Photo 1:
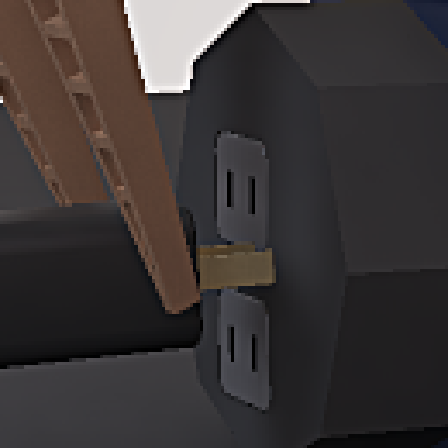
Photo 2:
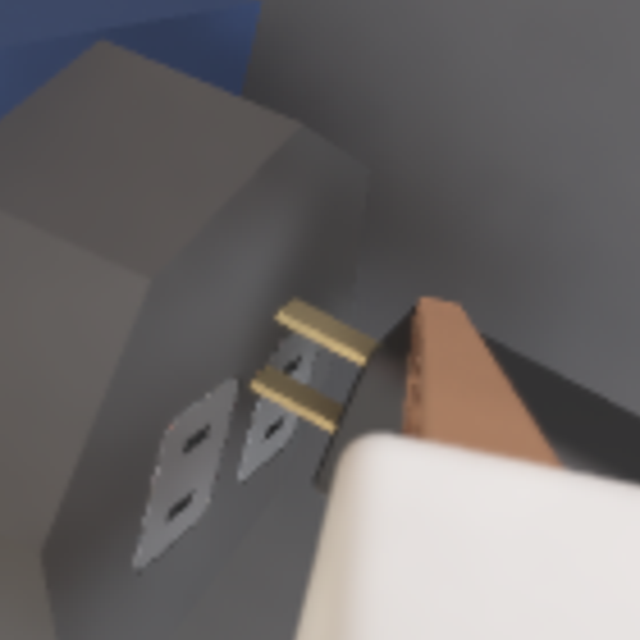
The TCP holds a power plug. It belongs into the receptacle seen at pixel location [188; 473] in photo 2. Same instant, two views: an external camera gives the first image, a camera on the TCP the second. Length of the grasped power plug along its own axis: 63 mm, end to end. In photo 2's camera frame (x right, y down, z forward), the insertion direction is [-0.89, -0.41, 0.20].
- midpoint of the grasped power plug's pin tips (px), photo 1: [264, 262]
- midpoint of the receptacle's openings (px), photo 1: [240, 192]
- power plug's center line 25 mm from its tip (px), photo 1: [141, 274]
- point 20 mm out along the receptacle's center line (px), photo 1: [147, 196]
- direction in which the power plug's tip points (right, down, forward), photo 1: [0.93, -0.13, 0.35]
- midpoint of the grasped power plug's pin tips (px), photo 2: [270, 342]
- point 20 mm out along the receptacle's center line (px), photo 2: [301, 529]
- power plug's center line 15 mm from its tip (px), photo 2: [356, 387]
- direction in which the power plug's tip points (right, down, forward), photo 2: [-0.88, -0.47, 0.11]
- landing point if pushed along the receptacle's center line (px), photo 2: [253, 334]
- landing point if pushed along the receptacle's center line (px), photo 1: [279, 261]

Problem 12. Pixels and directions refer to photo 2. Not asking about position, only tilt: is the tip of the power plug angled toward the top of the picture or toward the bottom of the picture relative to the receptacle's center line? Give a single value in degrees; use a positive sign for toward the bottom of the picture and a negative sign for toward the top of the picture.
-2.8

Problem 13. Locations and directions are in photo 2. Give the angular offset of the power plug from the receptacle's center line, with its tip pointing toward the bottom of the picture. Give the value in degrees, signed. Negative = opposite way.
-2.8

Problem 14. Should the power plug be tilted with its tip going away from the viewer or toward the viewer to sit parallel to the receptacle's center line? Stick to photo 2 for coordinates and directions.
away

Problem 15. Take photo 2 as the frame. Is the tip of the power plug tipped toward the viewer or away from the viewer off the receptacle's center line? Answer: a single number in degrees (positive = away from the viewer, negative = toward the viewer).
-5.4

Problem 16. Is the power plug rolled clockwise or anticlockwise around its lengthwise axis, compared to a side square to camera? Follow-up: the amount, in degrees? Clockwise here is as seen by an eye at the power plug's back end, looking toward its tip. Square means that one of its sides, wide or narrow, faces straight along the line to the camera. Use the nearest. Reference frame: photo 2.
29.6° anticlockwise

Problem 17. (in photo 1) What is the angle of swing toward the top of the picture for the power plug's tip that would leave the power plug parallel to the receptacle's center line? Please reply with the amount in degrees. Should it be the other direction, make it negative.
-2.3

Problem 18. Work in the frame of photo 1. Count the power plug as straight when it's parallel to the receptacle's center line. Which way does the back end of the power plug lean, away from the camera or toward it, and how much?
Away from the camera, 5.7 degrees.

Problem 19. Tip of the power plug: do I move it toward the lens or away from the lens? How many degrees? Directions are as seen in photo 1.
Away from the lens, 5.7°
